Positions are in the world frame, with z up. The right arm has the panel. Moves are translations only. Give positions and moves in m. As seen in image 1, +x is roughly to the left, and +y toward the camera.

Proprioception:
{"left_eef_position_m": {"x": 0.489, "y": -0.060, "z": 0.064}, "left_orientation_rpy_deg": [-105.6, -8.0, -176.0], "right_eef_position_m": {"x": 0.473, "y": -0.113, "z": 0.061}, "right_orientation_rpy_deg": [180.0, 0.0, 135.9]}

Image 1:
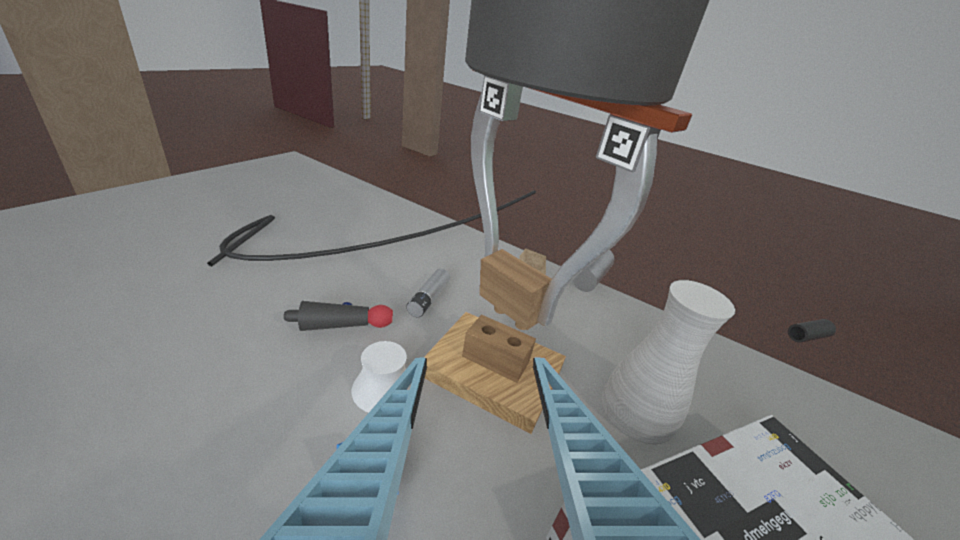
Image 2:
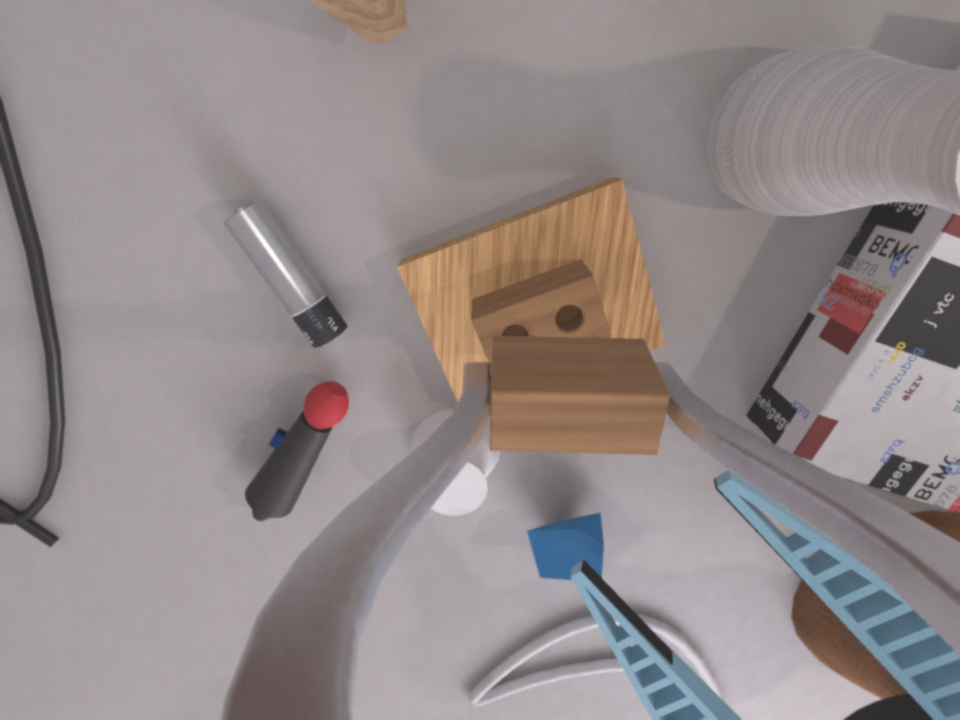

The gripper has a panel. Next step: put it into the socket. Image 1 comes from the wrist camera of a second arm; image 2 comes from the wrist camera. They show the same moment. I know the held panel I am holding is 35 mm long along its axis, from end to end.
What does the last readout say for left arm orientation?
[-105.6, -8.0, -176.0]
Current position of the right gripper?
{"x": 0.473, "y": -0.113, "z": 0.061}
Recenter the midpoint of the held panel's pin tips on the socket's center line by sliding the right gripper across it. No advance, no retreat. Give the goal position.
{"x": 0.476, "y": -0.115, "z": 0.061}
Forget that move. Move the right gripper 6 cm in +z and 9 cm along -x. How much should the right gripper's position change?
{"x": -0.090, "y": 0.000, "z": 0.060}
